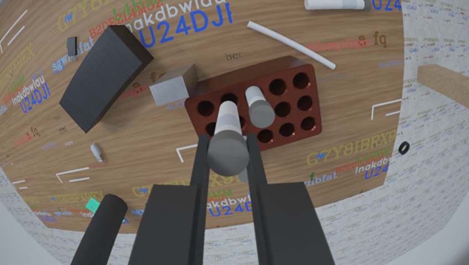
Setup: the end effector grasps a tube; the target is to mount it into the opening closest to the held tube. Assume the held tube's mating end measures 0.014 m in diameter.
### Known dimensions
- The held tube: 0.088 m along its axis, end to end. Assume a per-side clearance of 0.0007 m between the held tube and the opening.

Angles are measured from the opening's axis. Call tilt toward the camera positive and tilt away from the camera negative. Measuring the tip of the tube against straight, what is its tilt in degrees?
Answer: -9°
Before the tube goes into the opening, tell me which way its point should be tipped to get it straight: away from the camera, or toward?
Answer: Toward
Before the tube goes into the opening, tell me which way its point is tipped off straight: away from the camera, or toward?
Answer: Away
